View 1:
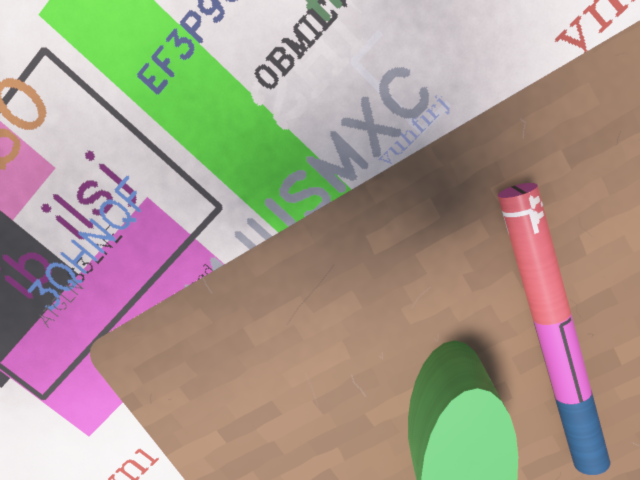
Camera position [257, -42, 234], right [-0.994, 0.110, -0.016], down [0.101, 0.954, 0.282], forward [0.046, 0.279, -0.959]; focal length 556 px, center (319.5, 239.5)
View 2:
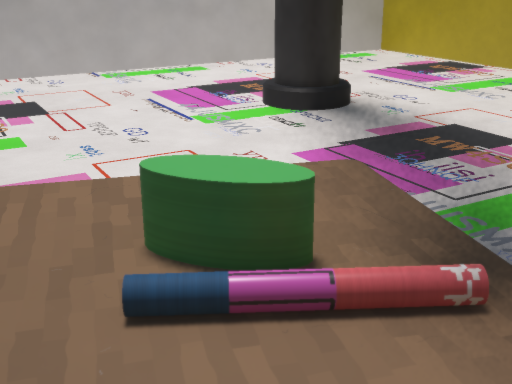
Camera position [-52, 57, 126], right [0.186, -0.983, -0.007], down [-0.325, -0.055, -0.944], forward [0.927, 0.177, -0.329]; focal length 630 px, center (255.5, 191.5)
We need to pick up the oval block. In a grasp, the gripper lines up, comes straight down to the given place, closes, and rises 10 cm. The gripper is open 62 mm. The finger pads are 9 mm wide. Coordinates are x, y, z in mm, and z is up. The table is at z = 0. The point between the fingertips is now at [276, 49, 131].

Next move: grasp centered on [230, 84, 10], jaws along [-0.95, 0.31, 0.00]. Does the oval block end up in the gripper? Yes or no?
No
